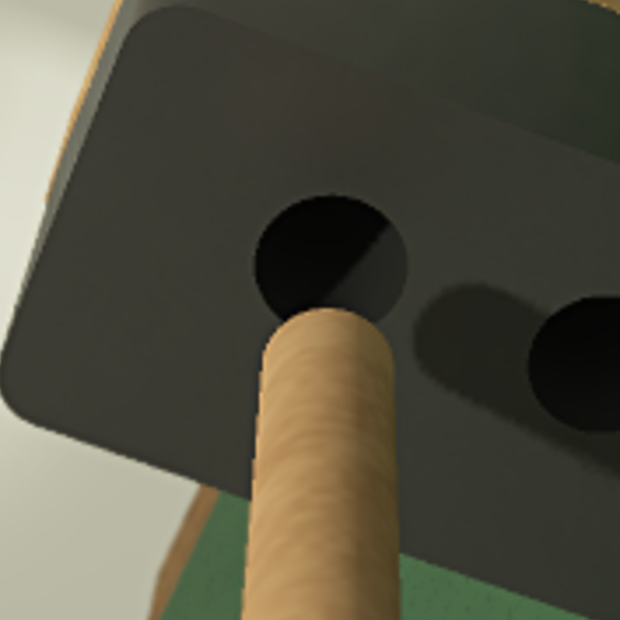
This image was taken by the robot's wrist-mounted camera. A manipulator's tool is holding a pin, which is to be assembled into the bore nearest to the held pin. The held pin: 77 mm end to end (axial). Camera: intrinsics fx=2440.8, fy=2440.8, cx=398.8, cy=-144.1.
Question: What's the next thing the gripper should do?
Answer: It's lined up and straight, so push it straight in.
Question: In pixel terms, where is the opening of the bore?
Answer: (331, 266)
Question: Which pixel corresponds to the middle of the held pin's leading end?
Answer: (328, 368)
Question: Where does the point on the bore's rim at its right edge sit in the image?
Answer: (408, 268)
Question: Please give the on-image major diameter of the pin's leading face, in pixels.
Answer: 131 px
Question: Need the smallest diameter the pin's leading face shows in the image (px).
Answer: 118 px
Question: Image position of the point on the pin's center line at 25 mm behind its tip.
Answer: (322, 590)
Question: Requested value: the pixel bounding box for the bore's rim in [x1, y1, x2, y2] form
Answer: [254, 195, 408, 336]
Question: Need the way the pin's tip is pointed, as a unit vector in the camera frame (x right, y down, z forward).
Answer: [-0.02, -0.27, 0.96]
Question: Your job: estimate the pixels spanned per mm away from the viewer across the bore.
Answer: 13.3
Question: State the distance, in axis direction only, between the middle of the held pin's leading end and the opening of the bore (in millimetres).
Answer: 14.9 mm
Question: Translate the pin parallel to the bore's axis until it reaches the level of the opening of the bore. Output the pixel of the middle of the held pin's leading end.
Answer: (331, 266)
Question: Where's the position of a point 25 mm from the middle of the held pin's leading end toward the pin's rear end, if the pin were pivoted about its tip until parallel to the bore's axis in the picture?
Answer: (321, 590)
